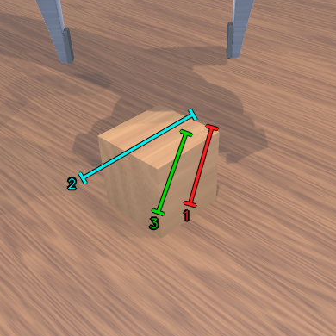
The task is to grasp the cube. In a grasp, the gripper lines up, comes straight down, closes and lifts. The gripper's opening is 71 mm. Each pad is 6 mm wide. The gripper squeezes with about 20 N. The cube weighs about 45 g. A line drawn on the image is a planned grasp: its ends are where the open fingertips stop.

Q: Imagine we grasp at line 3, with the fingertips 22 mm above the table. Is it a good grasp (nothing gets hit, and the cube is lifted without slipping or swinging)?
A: Yes.
